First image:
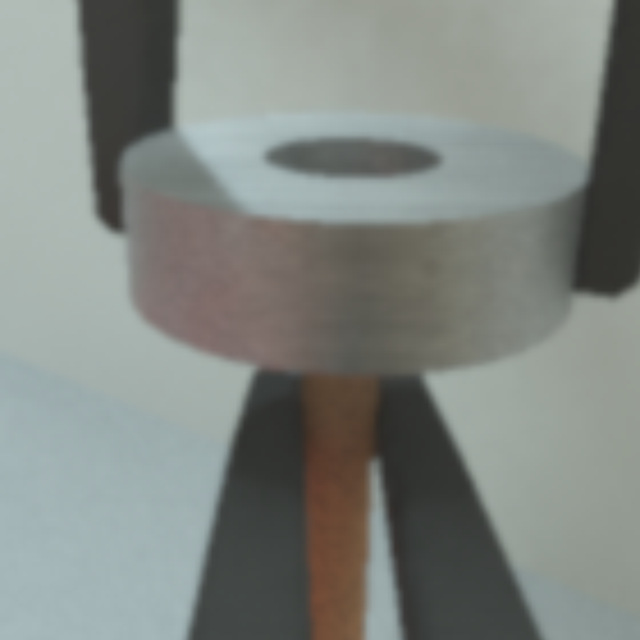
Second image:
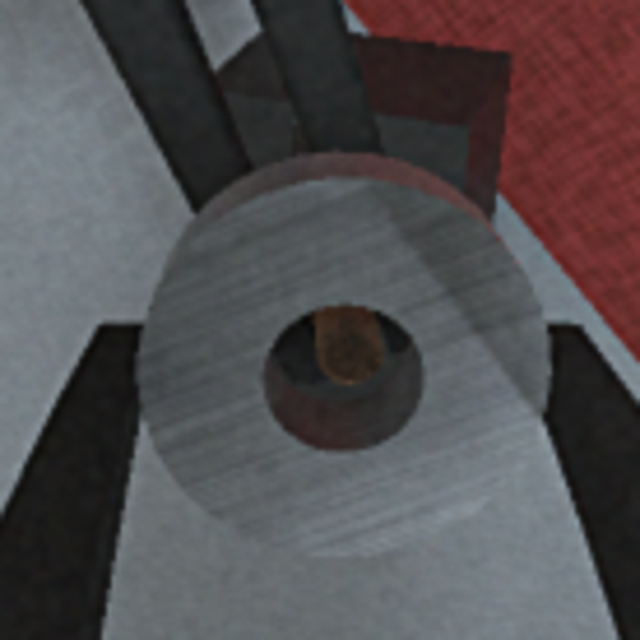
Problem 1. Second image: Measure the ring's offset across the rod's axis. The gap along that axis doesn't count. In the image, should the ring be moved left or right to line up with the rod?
Right

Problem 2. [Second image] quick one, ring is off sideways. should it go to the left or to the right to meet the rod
to the right

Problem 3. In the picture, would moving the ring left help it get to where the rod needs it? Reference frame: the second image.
No

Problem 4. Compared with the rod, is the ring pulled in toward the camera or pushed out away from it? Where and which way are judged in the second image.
Pulled in

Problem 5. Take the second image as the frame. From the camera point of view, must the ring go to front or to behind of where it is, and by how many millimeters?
To behind, 4 mm
